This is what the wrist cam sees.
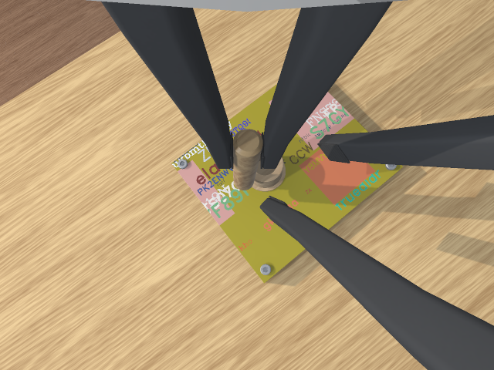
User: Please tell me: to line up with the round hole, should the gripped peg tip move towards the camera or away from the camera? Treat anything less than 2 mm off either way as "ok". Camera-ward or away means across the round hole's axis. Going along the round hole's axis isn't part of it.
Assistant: away
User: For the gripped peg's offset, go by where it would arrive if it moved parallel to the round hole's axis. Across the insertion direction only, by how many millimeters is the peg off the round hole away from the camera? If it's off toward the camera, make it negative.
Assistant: -9 mm
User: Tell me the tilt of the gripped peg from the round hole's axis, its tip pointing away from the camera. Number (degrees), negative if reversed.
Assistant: 1
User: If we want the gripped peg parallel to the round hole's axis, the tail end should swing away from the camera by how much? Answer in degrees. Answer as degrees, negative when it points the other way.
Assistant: 1
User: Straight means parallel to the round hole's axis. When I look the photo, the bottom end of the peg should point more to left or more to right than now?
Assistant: right
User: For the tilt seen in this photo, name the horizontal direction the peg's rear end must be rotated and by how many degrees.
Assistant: Left, 6°
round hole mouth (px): (264,163)
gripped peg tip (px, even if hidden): (243,181)
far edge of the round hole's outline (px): (263,152)
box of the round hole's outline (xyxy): [252, 152, 276, 175]
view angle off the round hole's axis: 18 deg
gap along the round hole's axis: 2 mm
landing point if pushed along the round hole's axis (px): (243,182)
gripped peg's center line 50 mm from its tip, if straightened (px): (235,149)
